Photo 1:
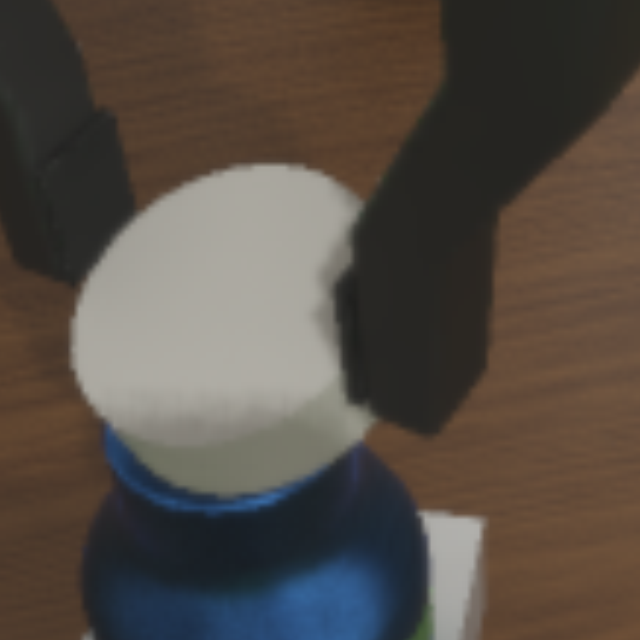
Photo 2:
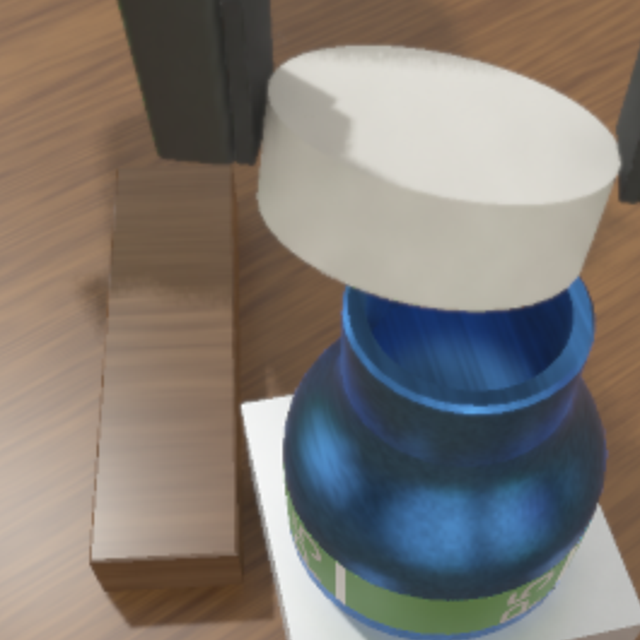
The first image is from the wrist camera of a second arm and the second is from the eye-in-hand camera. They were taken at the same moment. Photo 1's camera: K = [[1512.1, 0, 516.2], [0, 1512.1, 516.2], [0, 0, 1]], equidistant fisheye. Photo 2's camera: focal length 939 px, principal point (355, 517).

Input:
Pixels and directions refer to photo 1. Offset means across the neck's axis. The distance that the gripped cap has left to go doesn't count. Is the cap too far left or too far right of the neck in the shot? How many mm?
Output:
Right, 6 mm

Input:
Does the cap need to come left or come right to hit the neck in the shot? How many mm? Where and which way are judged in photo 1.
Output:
Left, 6 mm

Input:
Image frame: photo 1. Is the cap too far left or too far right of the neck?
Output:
right

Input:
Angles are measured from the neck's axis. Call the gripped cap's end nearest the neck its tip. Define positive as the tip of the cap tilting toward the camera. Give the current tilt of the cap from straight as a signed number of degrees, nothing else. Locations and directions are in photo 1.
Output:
-9

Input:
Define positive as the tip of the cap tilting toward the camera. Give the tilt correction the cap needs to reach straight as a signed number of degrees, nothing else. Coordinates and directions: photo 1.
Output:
9

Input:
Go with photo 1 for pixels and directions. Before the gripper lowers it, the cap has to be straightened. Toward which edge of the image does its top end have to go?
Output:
Right

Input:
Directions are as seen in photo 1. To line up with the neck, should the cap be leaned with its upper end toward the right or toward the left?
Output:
Its upper end should be leaned toward the right.

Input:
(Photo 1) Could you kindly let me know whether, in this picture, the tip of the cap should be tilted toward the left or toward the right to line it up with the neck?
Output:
The tip should be tilted toward the left.

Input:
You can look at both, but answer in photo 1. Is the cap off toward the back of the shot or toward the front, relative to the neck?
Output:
Toward the front

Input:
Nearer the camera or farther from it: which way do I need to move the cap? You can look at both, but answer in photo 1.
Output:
Farther from it.
